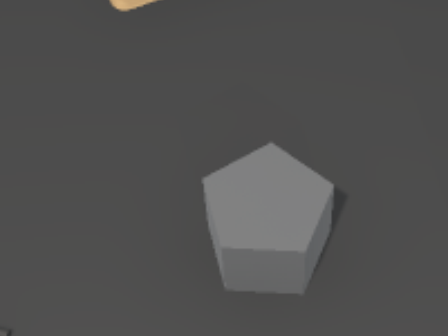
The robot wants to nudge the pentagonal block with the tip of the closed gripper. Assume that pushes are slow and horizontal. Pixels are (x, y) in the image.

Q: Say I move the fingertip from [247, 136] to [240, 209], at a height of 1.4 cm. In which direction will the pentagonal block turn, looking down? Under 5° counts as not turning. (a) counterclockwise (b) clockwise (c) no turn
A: a
